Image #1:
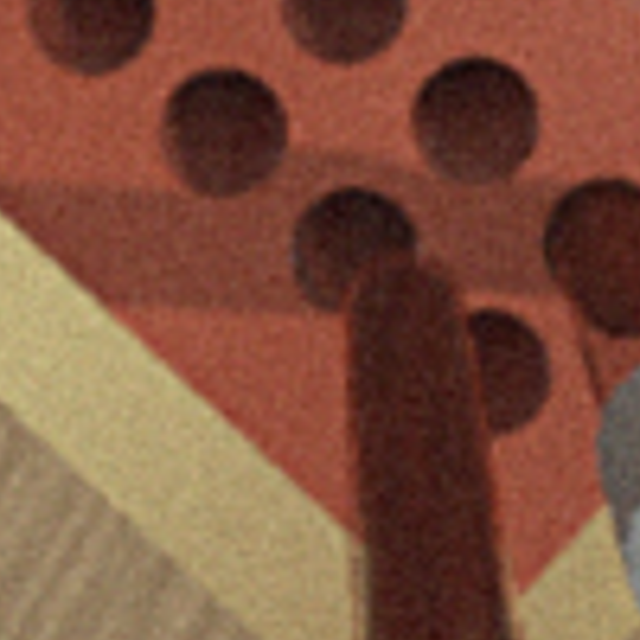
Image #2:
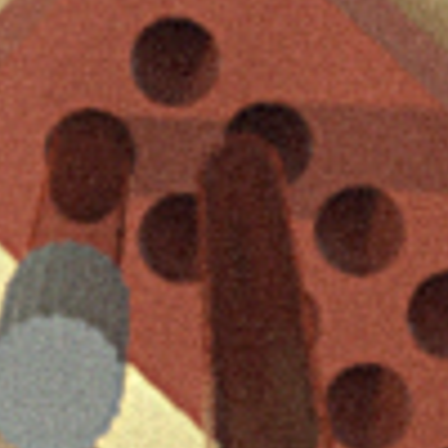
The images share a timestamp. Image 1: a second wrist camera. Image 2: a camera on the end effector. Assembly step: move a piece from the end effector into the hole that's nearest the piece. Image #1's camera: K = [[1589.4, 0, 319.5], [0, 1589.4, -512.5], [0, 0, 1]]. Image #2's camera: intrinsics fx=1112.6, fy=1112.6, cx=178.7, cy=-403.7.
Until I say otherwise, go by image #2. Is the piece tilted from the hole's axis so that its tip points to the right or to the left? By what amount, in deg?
0°
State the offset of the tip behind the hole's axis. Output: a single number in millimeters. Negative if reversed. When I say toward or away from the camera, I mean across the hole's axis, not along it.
-1.4
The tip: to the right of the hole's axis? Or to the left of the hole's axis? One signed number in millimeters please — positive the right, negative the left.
-4.3
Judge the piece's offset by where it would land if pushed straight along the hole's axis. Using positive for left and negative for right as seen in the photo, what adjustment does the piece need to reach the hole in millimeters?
-4.3 mm
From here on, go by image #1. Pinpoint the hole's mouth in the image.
(355, 252)
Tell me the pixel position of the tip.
(404, 306)
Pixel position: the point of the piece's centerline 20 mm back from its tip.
(416, 430)
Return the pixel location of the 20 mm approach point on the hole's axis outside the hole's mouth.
(360, 361)
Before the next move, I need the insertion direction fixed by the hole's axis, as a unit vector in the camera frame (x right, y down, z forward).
[0.00, 0.00, 1.00]
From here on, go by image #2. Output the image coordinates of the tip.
(239, 171)
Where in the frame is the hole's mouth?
(267, 146)
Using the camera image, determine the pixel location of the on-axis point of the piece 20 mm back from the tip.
(248, 259)
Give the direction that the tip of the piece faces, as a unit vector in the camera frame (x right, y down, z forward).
[0.00, 0.00, 1.00]
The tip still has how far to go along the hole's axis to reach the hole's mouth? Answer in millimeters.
8.9 mm
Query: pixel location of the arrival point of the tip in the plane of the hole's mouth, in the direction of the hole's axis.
(236, 140)
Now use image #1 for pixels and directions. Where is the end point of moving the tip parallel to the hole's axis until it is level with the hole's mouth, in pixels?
(399, 261)
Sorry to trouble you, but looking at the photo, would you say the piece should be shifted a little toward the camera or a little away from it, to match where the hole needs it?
toward
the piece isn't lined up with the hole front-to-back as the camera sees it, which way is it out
back, away from the camera
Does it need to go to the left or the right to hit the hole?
left
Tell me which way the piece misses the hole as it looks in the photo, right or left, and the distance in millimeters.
Right, 4.4 millimeters
